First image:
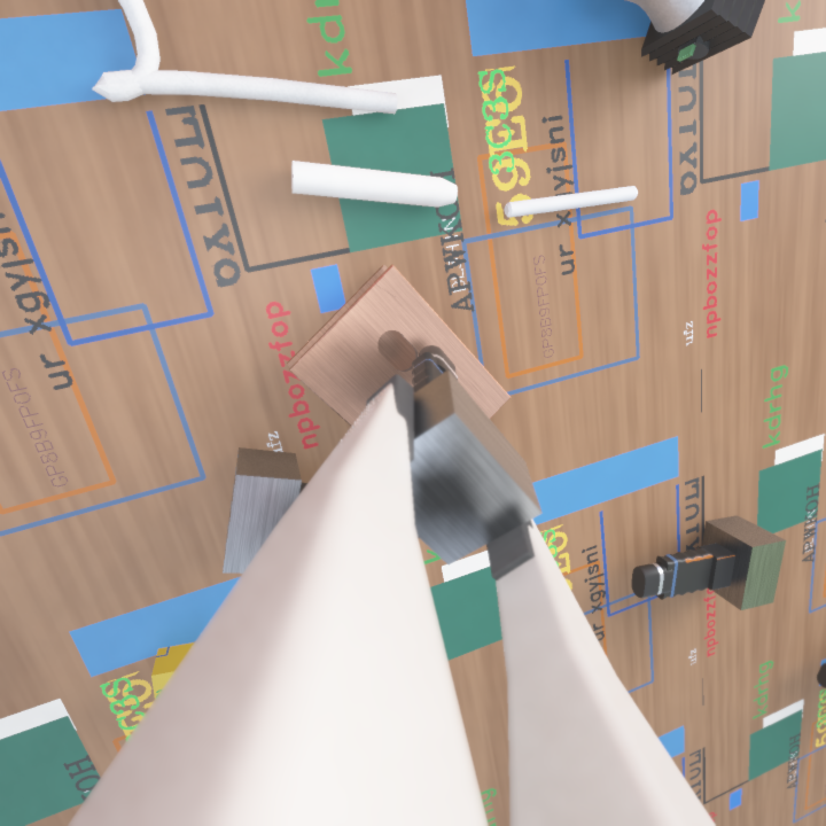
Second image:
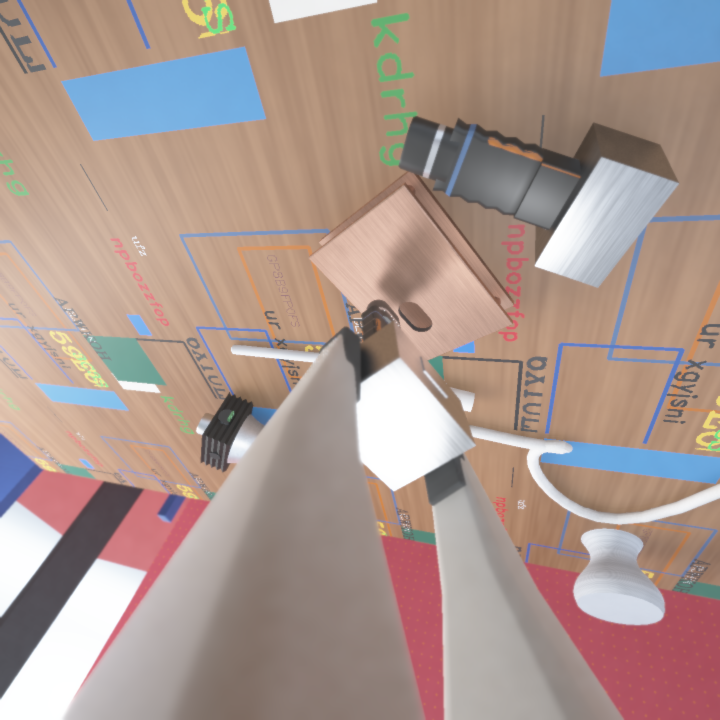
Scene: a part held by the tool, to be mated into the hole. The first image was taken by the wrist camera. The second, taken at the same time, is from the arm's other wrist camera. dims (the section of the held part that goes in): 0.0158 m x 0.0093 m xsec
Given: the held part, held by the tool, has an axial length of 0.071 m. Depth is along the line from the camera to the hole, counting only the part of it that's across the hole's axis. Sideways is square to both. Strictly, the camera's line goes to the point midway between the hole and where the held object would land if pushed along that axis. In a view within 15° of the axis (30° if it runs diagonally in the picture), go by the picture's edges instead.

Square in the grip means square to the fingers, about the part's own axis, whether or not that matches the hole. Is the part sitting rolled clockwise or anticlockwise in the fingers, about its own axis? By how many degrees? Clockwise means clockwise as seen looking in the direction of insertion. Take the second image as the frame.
6° clockwise

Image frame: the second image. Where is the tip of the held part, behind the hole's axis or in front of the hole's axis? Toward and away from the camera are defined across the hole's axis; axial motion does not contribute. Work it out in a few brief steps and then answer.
The second image: tip at (382, 315), hole at (415, 317)
The first image: tip at (437, 363), hole at (398, 351)
Let g be the gap along the axis, d the offset away from the second image's camera, and s the offset to the right in the second image
s ≈ -12.6 mm
In the second image it looks 2.9 mm out along the axis: 0.64 g + 0.76 d + 0.04 s = 2.9
In the first image it looks -2.9 mm across the axis (down is positive): -0.94 d + 0.34 s = -2.9
Solving: g = 7.1 mm, d = -1.5 mm
=> in front

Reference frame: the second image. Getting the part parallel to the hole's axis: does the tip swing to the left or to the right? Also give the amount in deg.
12° right

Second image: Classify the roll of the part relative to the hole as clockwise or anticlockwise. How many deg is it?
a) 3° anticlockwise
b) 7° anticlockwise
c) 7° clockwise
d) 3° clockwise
d

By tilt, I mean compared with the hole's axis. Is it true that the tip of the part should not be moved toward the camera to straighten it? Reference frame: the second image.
No

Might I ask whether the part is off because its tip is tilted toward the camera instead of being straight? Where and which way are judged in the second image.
No
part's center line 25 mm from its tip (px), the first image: (440, 398)
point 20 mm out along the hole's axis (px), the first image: (414, 360)
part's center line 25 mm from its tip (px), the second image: (386, 345)
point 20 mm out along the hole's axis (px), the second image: (405, 350)
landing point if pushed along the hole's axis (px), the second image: (387, 304)
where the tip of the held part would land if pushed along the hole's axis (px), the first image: (430, 360)
